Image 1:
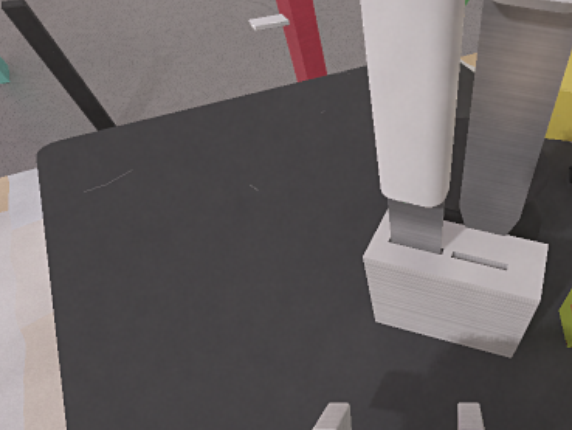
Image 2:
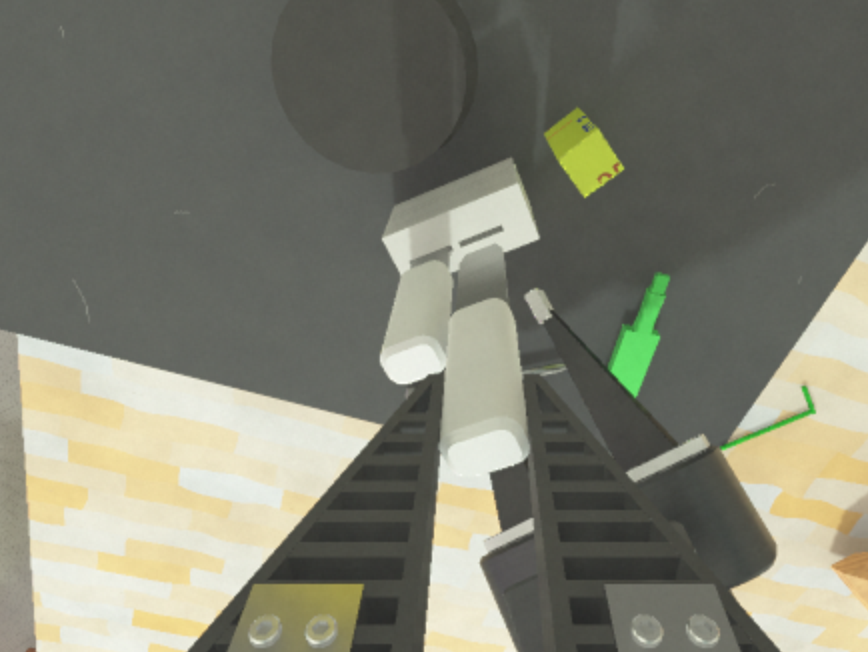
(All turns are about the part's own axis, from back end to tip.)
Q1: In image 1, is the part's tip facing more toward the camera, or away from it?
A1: away

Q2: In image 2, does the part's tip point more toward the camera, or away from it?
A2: away

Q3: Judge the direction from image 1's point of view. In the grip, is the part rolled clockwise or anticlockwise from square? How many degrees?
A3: anticlockwise, 22 deg
